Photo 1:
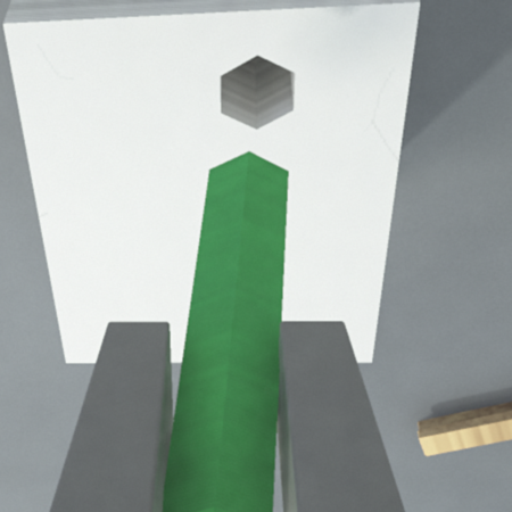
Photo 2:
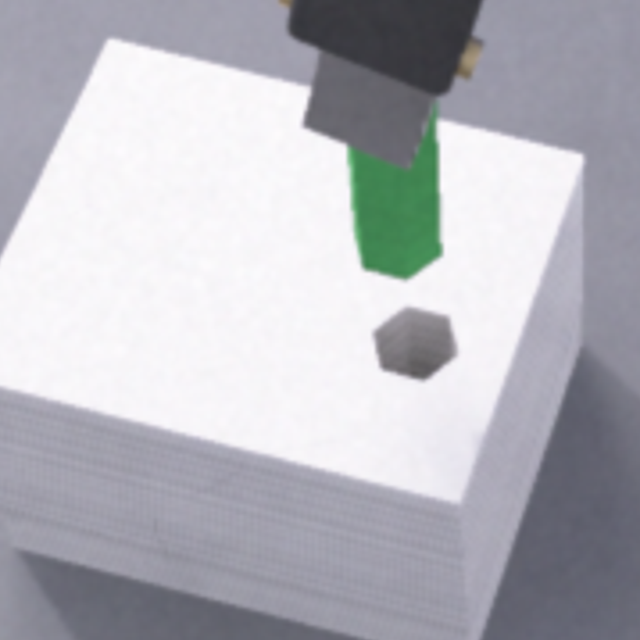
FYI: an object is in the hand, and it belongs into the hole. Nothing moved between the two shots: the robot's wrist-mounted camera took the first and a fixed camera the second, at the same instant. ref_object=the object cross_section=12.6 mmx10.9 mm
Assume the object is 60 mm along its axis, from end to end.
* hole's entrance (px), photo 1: (257, 93)
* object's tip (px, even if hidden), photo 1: (248, 185)
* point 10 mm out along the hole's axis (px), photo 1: (258, 129)
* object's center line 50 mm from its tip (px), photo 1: (222, 469)
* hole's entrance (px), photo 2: (415, 343)
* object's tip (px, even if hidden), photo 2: (398, 248)
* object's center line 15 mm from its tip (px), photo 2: (394, 178)
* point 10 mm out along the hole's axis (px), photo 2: (412, 305)
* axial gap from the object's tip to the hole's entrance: 21.1 mm
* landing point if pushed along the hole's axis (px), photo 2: (405, 330)
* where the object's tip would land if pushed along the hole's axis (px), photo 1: (247, 104)

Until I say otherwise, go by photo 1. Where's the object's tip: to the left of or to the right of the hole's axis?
left

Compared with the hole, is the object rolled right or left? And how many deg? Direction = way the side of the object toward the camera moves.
right, 0.7°

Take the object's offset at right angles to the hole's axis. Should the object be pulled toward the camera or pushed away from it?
pulled

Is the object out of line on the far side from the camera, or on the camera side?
On the far side from the camera, 1.9 mm.

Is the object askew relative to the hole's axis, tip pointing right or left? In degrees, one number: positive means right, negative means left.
3.8

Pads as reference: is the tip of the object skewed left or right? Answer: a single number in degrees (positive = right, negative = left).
4.2

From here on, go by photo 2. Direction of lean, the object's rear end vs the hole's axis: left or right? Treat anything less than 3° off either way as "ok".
ok
